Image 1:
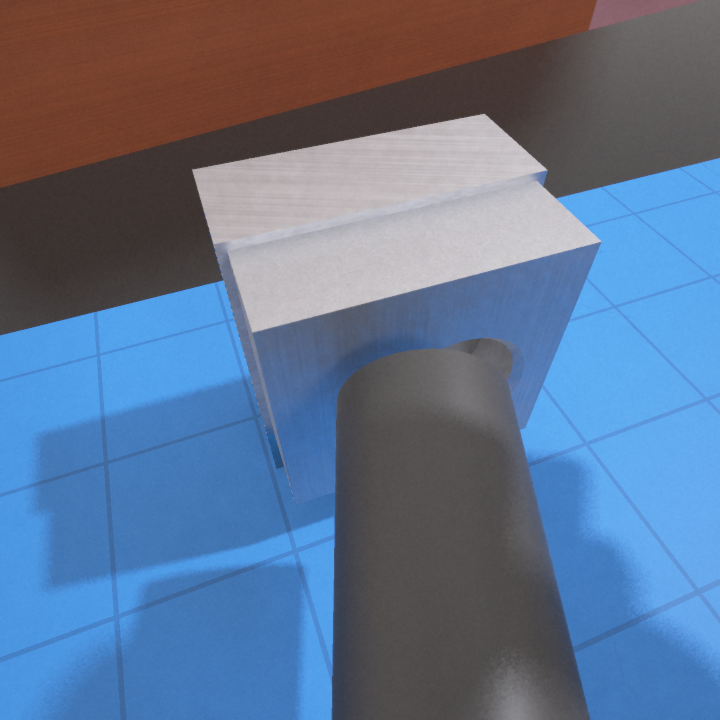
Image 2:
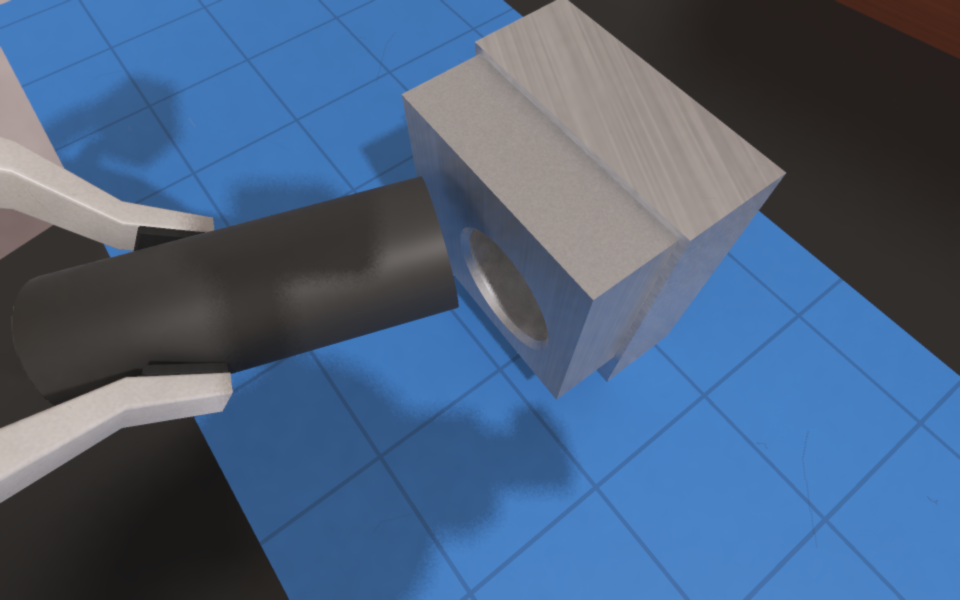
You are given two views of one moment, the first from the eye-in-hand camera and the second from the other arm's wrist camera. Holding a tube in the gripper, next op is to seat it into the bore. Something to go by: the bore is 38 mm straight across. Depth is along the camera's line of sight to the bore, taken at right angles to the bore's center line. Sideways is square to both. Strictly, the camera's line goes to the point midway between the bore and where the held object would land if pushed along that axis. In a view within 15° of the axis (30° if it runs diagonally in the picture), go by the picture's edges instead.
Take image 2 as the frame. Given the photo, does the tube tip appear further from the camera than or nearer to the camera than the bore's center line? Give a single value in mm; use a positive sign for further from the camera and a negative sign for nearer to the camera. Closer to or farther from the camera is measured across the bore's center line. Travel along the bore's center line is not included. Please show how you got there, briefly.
Image 2: tip at [439, 243], bore at [502, 290]
Image 1: tip at [422, 404], bore at [448, 397]
Let g be the gap along the axis, d the offset away from image 2's camera, and s the offset downward in image 2
s ≈ -20.3 mm
In image 2 it looks 7.0 mm out along the axis: 0.95 g + 0.3 d + 0.02 s = 7.0
In image 1 it looks -5.5 mm across the axis (right is positive): -0.76 d + 0.65 s = -5.5
Solving: g = 11.0 mm, d = -10.1 mm
So: -10.1

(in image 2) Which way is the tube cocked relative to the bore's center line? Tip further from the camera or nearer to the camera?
Nearer

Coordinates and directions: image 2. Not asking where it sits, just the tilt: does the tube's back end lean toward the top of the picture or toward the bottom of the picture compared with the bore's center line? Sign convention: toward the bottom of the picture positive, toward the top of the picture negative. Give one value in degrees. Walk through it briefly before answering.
Tip at [439, 243]
50 mm back along its center line: [250, 295]
If it were straight, that would be at [268, 347]
The difference has a component of 57.7 px toward the top of the picture
At about 4.07 px/mm, that's 57.7 / 4.07 = 14.2 mm
Its back end leans asin(14.2 / 50) = 16° that way, so its tip points toward the bottom of the picture
So: -16

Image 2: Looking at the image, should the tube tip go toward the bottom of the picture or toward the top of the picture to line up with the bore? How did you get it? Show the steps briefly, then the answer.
Tip at [439, 243], bore at [502, 290]
Gap along the axis ≈ 10.9 mm
Pushed straight in, it lands at [472, 222]
Its miss has a component of 72.6 px toward the top of the picture
Scale that way ≈ 3.57 px/mm
Offset = 72.6 / 3.57 = 20.3 mm
So: Down
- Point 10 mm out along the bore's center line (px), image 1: [467, 429]
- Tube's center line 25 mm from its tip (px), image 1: [435, 520]
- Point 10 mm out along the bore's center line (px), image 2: [474, 308]
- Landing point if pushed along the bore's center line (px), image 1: [402, 366]

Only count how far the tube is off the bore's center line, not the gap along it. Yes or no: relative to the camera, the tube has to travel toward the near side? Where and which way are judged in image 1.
No

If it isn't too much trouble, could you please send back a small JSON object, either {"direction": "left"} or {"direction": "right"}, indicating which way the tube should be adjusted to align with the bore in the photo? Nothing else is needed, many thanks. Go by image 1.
{"direction": "right"}

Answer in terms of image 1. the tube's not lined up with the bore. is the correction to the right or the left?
to the right
